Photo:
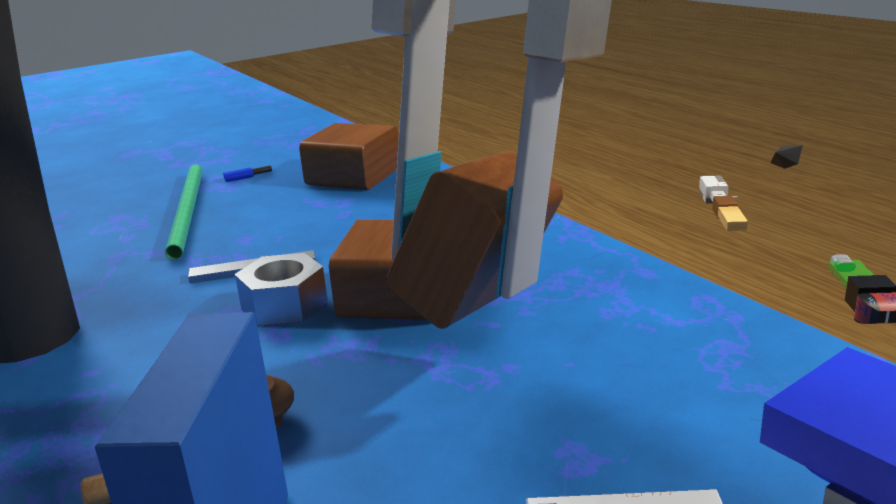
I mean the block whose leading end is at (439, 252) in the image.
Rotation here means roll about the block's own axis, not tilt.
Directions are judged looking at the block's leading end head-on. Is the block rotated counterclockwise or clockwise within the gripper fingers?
Clockwise

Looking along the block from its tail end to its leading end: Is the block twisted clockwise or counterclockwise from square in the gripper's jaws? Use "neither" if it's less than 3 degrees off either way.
Counterclockwise

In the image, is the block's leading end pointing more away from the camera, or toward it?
Toward
